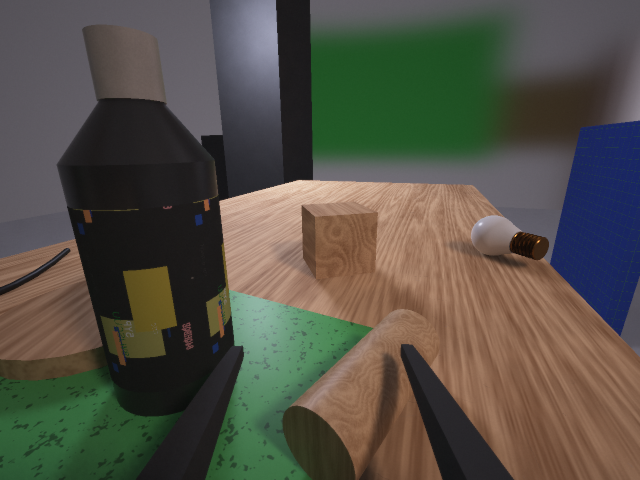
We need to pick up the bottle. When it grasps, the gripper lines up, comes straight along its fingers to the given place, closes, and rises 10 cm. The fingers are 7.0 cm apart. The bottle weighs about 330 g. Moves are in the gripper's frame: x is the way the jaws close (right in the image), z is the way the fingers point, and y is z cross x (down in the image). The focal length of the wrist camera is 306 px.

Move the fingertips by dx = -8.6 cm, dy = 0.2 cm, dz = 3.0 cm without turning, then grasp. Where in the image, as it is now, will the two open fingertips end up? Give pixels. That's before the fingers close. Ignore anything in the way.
[98, 319] and [227, 318]

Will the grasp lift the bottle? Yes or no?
Yes
